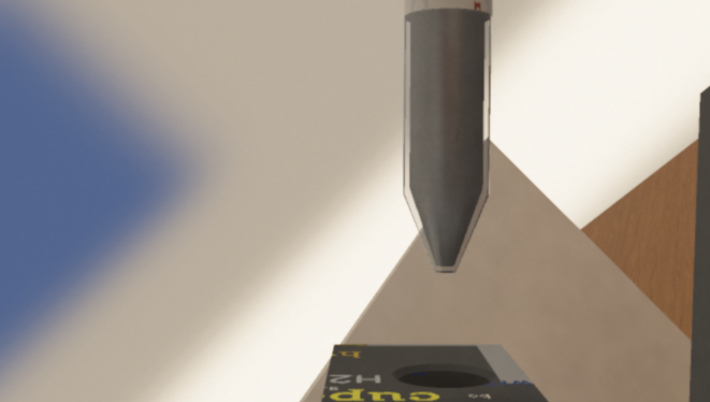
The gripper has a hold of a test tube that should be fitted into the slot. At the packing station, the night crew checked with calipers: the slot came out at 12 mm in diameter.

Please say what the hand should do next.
It's lined up and straight, so push it straight in.
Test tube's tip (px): (445, 271)
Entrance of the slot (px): (444, 375)
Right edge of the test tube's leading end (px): (455, 272)
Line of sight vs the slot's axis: 77 deg
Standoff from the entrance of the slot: 13.4 mm
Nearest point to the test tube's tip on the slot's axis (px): (445, 271)
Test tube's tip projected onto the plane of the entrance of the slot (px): (444, 375)
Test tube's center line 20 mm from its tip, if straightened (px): (446, 115)
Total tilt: 0 deg
